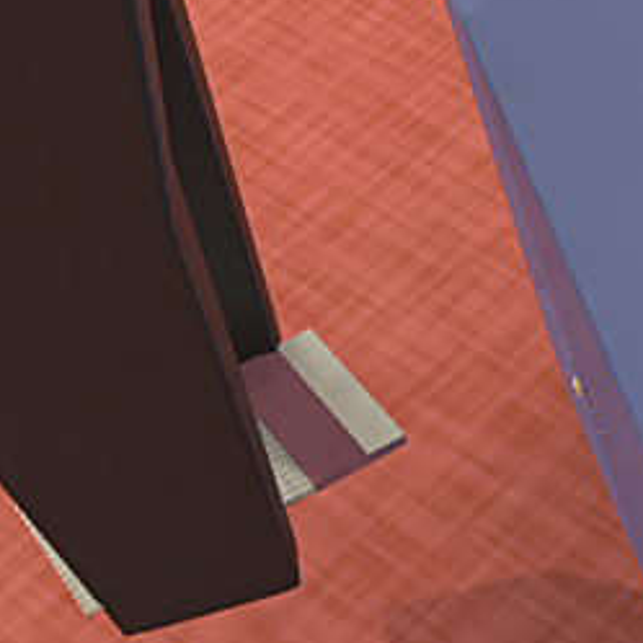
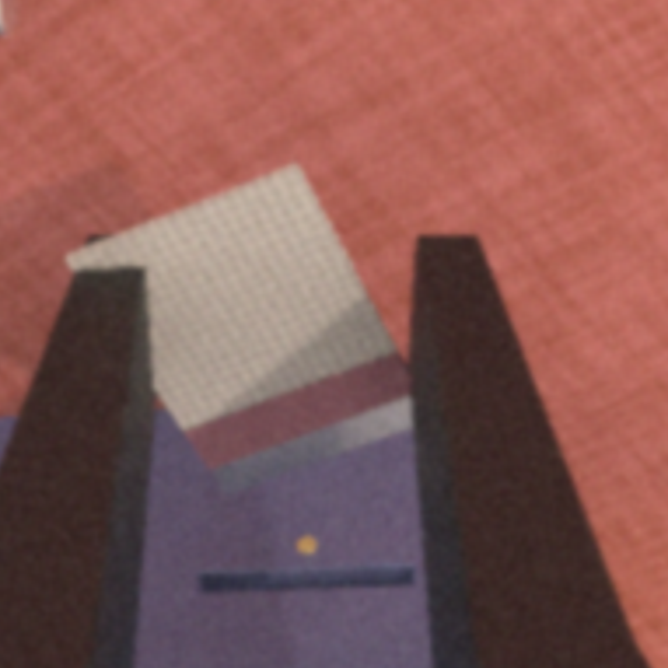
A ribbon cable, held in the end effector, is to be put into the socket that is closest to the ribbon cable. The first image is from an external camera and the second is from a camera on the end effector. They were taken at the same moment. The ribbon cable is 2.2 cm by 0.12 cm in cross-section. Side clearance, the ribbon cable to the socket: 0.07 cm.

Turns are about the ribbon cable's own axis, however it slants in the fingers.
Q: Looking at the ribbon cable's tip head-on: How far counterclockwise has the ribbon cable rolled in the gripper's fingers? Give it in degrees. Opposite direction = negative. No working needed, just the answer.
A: -5.9
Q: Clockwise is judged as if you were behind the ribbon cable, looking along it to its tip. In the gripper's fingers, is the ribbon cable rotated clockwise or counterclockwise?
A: Counterclockwise
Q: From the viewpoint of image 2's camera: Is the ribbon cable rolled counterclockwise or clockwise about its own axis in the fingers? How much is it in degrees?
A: 5.9 deg counterclockwise
